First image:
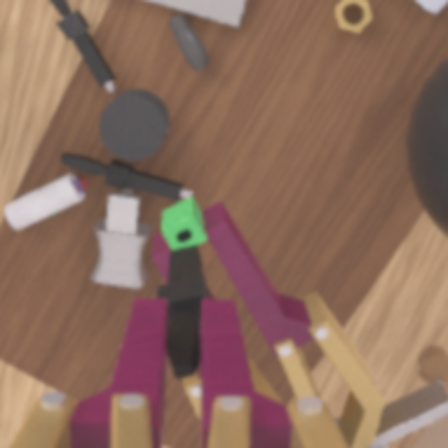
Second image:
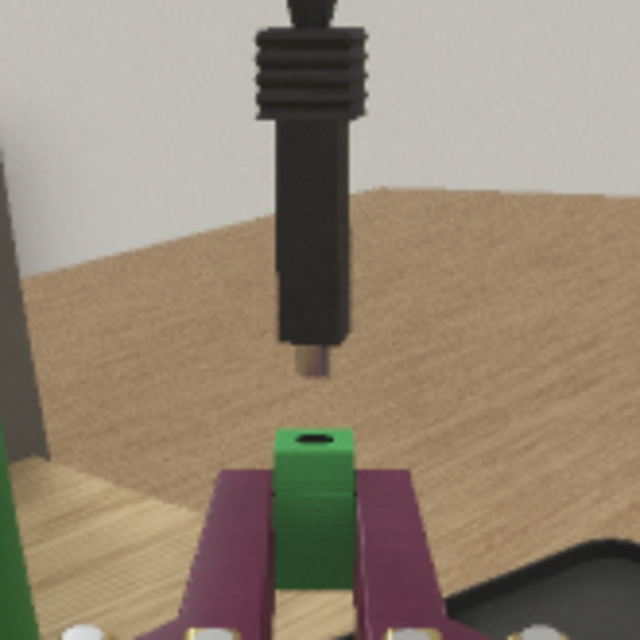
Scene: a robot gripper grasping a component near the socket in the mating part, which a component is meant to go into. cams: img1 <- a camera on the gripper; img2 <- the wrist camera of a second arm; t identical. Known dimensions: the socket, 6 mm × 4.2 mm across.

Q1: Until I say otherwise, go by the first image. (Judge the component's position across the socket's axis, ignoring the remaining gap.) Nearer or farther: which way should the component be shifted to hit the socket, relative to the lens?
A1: Nearer

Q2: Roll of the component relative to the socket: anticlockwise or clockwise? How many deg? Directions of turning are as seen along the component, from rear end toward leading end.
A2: Hard to tell from this view: somewhere between 25.0° clockwise and 14.0° anticlockwise. A closer look or another angle would help.

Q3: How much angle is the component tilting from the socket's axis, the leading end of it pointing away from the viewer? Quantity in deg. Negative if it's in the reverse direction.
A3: -0.1

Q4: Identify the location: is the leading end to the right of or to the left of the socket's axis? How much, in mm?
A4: Right, 0.9 mm

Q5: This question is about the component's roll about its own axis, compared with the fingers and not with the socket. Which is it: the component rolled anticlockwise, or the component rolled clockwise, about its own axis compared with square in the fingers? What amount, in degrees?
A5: Can't tell exactly from this view: somewhere between 8.0° anticlockwise and 47.0° anticlockwise. I'd look again from closer, or from another side.

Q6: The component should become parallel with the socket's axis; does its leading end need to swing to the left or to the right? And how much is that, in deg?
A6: Left, 0.4°

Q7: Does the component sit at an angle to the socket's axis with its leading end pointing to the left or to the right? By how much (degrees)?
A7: Right, 0.4°
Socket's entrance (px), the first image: (184, 235)
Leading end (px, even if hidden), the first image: (186, 251)
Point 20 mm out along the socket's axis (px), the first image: (183, 256)
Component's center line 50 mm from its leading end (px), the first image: (184, 314)
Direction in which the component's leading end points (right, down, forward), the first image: [0.01, -0.25, 0.97]
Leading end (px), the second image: (314, 375)
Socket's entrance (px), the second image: (314, 439)
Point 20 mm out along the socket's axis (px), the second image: (314, 313)
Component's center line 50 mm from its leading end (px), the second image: (312, 39)
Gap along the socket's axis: 10.9 mm
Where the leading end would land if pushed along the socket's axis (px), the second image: (314, 443)
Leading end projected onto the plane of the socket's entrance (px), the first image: (186, 240)
